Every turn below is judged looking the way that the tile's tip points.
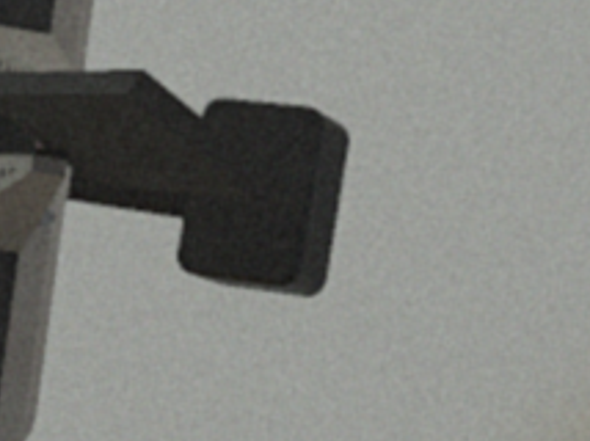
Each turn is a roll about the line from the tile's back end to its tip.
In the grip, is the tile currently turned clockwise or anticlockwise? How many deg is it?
27° anticlockwise
